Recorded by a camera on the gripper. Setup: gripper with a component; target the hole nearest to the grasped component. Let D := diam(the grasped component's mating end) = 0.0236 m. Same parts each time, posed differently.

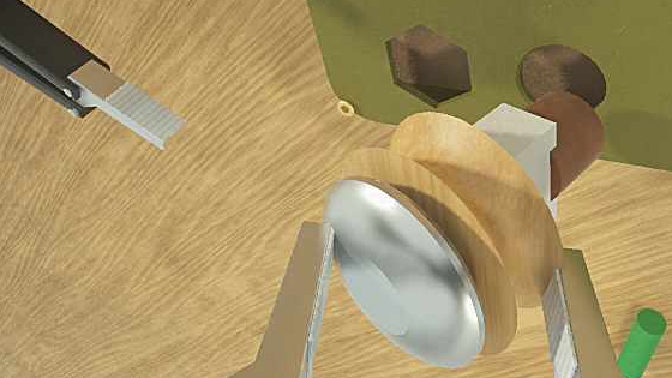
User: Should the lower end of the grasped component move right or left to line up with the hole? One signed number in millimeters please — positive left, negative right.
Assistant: +7.1
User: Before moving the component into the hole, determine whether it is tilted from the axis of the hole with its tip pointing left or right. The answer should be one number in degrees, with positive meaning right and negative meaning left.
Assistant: +19.1
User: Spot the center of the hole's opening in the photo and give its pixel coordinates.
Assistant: (561, 84)

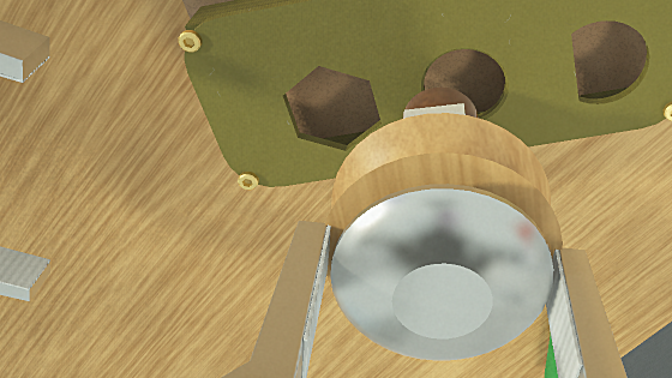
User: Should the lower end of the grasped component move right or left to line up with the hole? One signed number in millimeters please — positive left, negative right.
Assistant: -8.2
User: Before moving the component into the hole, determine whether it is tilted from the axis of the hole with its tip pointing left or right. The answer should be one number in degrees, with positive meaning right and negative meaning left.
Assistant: -0.3
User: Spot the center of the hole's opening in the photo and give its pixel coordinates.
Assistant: (464, 87)

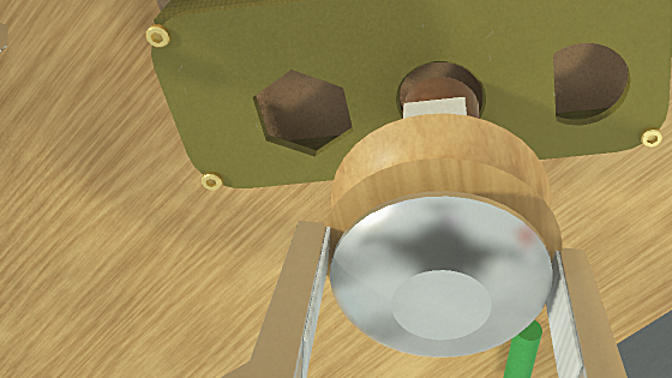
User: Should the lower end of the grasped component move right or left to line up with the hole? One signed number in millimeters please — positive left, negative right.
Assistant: 0.0
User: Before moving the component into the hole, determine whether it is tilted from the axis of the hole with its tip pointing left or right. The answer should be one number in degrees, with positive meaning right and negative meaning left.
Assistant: 0.0
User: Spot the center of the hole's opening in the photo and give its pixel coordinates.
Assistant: (441, 100)
